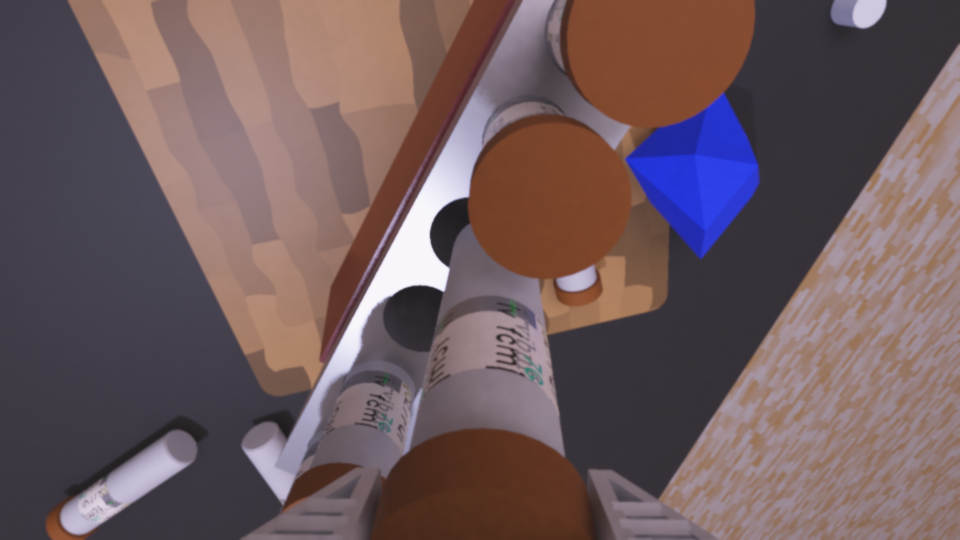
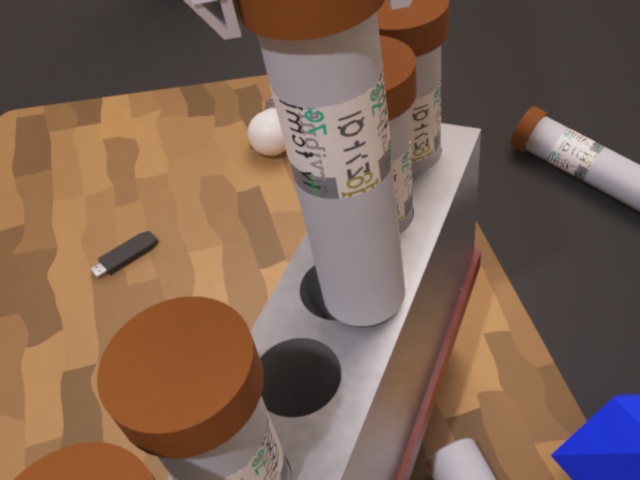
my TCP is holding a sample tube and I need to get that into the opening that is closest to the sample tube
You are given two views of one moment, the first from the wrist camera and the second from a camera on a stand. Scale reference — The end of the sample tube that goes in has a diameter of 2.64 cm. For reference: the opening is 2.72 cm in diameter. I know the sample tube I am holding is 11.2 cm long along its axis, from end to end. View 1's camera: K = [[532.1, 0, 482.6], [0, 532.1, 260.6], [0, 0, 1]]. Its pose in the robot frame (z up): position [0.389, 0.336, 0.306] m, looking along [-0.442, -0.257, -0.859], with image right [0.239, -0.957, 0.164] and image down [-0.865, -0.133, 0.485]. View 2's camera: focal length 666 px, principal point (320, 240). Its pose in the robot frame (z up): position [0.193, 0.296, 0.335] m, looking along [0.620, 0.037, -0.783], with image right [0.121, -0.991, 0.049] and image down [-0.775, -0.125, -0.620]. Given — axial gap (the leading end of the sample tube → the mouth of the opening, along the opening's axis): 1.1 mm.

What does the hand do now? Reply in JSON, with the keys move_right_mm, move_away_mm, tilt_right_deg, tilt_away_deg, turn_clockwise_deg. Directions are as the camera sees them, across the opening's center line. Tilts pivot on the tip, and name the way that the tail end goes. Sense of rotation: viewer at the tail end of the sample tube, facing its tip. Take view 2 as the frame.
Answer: {"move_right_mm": -7.5, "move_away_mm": 5.4, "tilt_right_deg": 1, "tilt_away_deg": 0, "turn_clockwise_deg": 0}
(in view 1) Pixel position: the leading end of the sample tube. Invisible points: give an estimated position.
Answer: (493, 254)
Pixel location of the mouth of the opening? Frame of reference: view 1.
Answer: (470, 236)
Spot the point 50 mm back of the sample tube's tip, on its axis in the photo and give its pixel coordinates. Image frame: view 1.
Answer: (490, 333)
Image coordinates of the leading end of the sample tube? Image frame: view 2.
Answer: (364, 294)
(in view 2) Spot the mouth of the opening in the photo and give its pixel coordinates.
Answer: (340, 286)
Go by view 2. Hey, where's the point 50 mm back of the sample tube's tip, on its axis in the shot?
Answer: (344, 179)
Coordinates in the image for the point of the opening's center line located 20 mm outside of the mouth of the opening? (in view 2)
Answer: (332, 246)
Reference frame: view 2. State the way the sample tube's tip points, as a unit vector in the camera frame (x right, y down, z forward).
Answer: [0.16, 0.67, 0.72]
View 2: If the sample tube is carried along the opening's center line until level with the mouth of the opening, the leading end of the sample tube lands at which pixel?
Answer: (364, 296)
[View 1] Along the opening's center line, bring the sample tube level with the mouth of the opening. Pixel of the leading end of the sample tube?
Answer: (493, 252)
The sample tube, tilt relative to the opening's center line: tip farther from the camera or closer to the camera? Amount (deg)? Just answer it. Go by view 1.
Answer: 0°
